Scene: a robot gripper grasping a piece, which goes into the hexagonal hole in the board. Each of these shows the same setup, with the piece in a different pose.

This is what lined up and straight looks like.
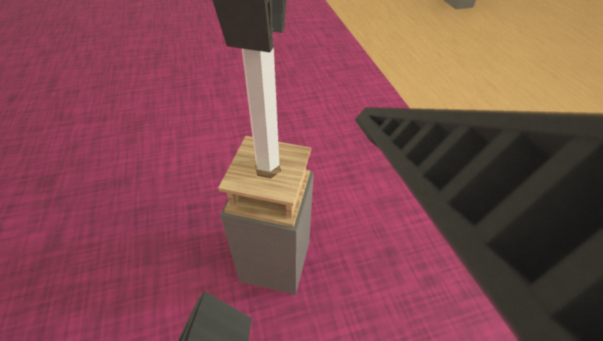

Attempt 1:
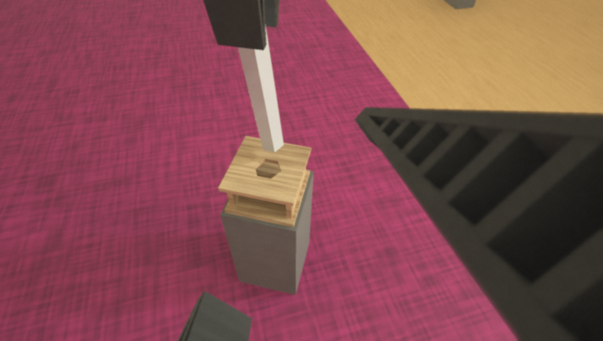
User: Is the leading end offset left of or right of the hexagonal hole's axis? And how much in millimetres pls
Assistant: 3.5 mm right
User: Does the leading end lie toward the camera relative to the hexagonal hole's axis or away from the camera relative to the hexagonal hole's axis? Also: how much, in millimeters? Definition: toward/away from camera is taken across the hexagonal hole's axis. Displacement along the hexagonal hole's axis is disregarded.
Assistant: 10.9 mm away
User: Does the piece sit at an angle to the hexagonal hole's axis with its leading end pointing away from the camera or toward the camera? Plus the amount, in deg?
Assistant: 10° away
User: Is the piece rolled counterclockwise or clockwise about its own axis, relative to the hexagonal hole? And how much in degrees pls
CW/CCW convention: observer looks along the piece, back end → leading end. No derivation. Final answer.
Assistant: 2° clockwise
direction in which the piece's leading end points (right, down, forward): [0.03, 0.52, 0.85]

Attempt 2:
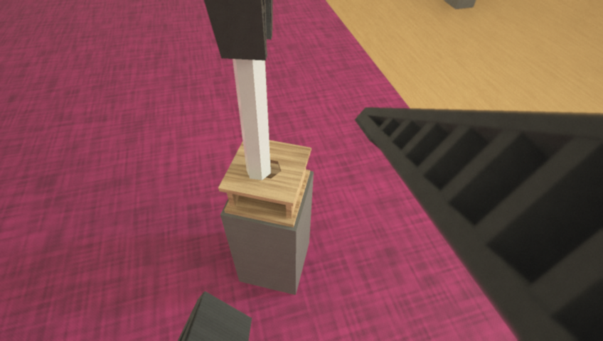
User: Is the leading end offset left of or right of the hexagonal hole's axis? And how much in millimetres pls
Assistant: 5.2 mm left
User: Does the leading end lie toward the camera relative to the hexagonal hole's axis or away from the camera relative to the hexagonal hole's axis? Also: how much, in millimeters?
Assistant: 2.4 mm toward
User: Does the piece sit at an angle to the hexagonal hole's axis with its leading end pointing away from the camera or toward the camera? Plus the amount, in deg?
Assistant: 2° toward
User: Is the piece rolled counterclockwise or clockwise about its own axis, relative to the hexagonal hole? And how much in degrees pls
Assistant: 5° counterclockwise
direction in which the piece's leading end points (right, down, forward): [-0.04, 0.70, 0.71]

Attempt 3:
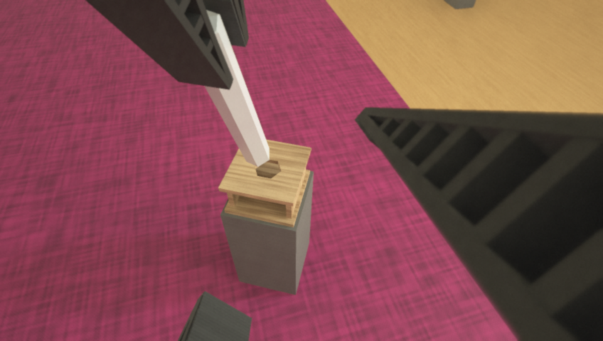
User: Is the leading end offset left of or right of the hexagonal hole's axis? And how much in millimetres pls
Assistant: 4.5 mm left
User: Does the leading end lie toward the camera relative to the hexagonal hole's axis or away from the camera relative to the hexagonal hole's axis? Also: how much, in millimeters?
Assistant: 3.8 mm toward
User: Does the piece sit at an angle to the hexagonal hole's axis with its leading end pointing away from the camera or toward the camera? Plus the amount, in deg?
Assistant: 18° away
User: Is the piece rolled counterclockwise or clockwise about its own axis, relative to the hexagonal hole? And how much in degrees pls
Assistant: 14° clockwise
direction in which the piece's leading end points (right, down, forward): [0.06, 0.39, 0.92]

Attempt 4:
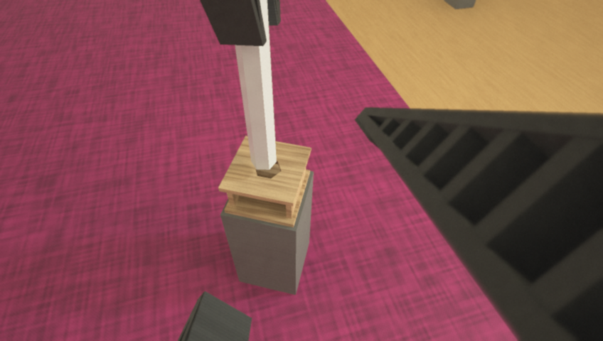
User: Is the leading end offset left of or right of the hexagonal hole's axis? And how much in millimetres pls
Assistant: 1.8 mm left
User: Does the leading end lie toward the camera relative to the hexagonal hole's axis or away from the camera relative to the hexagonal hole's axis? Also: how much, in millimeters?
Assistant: 1.3 mm toward
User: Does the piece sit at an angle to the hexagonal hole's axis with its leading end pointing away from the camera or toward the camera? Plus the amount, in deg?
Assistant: 0°
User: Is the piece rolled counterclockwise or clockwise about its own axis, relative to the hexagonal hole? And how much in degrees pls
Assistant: 14° counterclockwise
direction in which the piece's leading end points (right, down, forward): [-0.03, 0.67, 0.74]

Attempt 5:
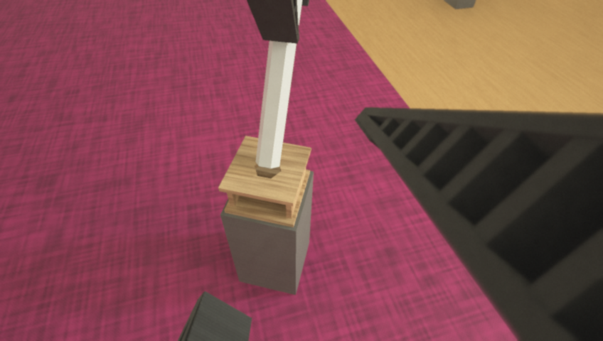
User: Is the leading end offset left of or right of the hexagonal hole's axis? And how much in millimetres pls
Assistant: 0.1 mm left
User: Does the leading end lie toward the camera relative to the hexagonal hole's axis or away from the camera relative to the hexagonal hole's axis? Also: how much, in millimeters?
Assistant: 0.0 mm
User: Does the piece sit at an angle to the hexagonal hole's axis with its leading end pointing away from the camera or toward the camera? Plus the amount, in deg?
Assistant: 29° toward
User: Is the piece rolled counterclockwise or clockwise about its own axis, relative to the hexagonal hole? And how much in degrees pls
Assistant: 2° counterclockwise
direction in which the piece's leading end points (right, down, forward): [-0.15, 0.94, 0.30]

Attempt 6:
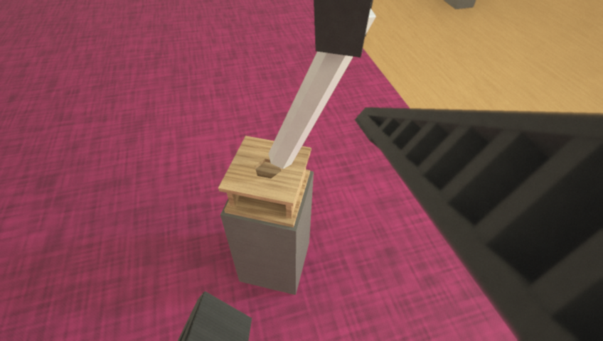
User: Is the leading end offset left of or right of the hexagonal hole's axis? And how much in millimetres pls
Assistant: 6.6 mm right
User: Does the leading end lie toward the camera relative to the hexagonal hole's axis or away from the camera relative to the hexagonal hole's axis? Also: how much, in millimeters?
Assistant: 2.3 mm toward
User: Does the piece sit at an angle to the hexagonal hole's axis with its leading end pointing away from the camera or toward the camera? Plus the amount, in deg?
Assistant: 3° away
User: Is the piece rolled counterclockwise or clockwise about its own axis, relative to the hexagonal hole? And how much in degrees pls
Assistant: 0°
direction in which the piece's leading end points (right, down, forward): [-0.39, 0.62, 0.69]

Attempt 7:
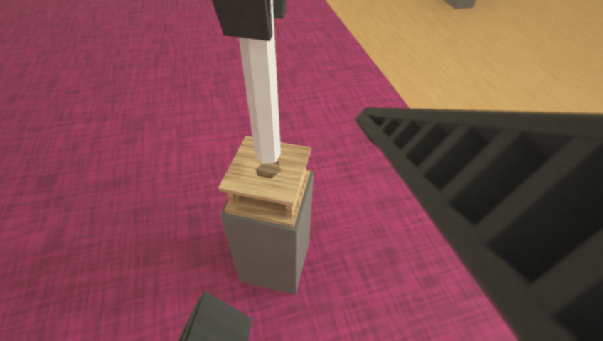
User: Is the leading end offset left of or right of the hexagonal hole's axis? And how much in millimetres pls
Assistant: 0.7 mm right
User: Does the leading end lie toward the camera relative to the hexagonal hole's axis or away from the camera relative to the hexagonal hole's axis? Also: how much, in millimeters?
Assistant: 0.4 mm toward
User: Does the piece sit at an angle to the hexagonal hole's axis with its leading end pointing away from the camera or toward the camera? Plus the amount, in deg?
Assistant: 2° away
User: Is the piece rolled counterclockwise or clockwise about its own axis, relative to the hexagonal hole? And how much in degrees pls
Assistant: 23° counterclockwise
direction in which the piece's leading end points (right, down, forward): [-0.02, 0.65, 0.76]
